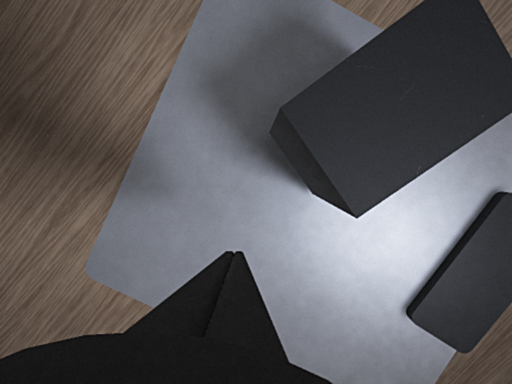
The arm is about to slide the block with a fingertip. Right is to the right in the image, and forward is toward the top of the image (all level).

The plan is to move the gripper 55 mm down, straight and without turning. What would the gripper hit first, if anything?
Nothing

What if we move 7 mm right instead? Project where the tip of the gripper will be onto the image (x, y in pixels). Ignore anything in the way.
(247, 260)

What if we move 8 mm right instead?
(248, 260)

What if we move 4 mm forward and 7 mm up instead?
(232, 258)

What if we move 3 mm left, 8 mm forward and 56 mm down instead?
(237, 220)
